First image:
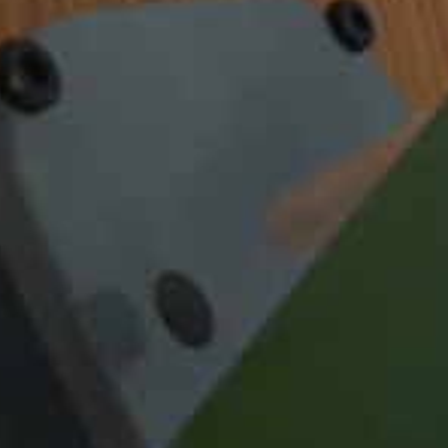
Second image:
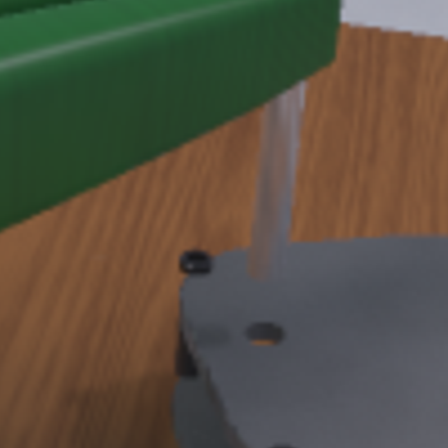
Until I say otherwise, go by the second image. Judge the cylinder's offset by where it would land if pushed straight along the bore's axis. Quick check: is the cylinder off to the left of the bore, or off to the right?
It's off to the left.
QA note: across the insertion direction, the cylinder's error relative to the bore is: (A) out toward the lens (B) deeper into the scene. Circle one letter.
B
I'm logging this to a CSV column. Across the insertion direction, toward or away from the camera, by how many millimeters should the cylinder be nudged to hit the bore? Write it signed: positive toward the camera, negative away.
1.0
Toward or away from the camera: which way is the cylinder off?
Away from the camera
